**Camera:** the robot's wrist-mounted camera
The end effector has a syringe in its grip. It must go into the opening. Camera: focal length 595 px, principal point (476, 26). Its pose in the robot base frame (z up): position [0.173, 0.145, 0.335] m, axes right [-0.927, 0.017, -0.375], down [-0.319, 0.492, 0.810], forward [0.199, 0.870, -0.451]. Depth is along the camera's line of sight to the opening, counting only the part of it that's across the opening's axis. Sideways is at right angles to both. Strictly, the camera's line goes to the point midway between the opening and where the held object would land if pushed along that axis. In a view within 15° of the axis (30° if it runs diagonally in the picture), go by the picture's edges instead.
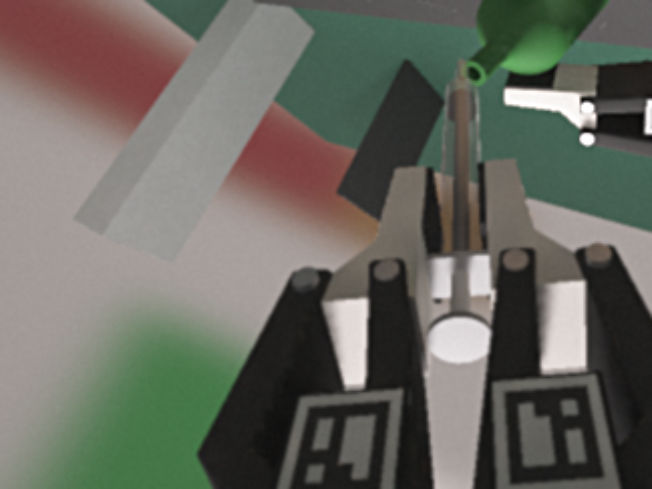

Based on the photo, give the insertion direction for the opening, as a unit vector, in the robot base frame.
[-0.18, 0.47, -0.87]
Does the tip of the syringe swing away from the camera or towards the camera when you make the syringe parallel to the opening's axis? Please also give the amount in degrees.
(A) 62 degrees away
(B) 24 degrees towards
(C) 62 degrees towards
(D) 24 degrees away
B
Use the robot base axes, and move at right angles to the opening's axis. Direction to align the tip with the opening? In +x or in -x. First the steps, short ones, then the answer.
Move down in the image ≈ 5.5 mm, along [-0.87, 0.34, 0.36]
Move away from the camera ≈ 1.0 mm, along [0.46, 0.82, 0.35]
x: 5.5 × -0.87 + 1.0 × 0.46 = -4.3 mm
So: -x
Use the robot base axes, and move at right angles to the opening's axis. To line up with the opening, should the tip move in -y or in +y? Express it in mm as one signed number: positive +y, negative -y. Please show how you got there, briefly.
Move down in the image ≈ 5.5 mm, along [-0.87, 0.34, 0.36]
Move away from the camera ≈ 1.0 mm, along [0.46, 0.82, 0.35]
y: 5.5 × 0.34 + 1.0 × 0.82 = 2.7 mm
So: 2.7
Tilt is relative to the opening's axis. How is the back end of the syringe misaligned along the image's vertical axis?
Tilted down
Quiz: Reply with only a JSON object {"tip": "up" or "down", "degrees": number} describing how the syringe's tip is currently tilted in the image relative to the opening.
{"tip": "up", "degrees": 21}
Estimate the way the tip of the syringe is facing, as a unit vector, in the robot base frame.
[0.33, 0.58, -0.74]
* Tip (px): (462, 63)
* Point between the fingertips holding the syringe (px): (460, 201)
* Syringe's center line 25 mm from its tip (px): (461, 100)
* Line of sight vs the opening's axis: 44 degrees
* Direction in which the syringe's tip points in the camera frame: [-0.02, -0.42, 0.91]
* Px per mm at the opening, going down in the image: 2.8
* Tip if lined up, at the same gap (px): (471, 76)
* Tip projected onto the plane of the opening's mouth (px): (464, 61)
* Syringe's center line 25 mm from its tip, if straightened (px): (422, 99)
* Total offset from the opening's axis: 5.6 mm
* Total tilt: 31 degrees
